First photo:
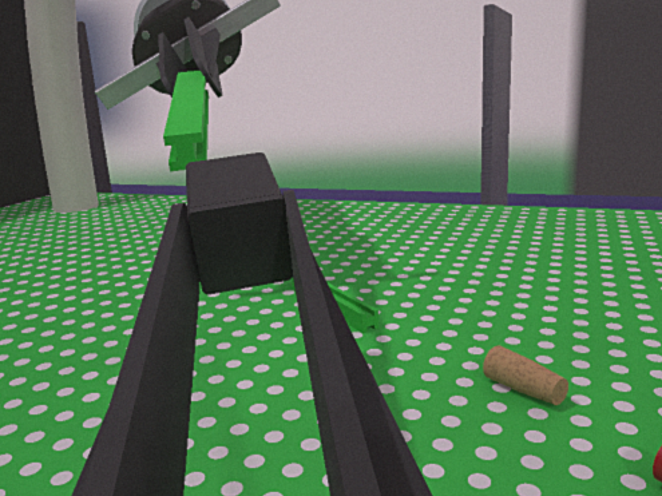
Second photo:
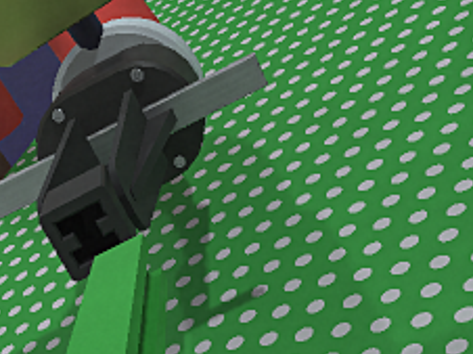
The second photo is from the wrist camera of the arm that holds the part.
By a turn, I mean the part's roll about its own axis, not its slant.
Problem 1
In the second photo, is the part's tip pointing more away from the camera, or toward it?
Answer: away
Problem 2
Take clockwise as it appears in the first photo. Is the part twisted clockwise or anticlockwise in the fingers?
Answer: clockwise
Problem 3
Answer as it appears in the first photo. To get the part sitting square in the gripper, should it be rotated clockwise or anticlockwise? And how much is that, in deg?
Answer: 24° anticlockwise
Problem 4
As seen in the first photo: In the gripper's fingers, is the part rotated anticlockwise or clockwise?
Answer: clockwise
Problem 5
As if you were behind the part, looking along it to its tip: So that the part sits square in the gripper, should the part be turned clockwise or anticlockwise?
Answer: clockwise
